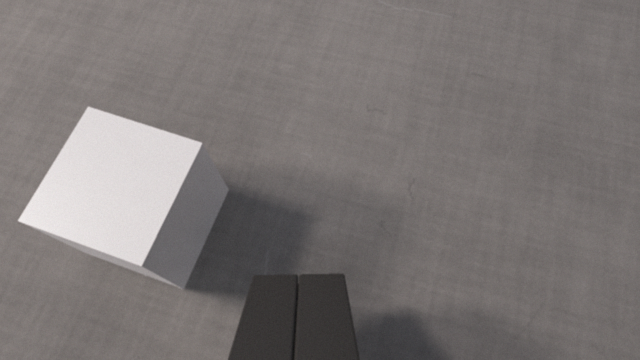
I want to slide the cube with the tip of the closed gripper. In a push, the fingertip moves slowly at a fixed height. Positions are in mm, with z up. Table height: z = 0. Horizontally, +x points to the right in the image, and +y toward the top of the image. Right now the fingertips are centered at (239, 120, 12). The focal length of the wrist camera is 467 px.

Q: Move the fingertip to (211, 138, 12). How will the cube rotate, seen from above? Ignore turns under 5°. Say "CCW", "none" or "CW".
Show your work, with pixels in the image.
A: The push goes from (300, 305) to (173, 222).
In the image, it goes mostly left.
The center of mass is at (138, 203).
The push's line passes through the center of mass.
Pushing left, through the center of mass, slides it with almost no turn.
Answer: none

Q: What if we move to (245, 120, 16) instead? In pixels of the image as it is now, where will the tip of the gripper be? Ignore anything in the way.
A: (327, 303)

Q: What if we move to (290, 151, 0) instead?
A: (505, 184)

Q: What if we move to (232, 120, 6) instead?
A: (268, 308)

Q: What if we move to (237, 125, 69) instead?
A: (244, 183)
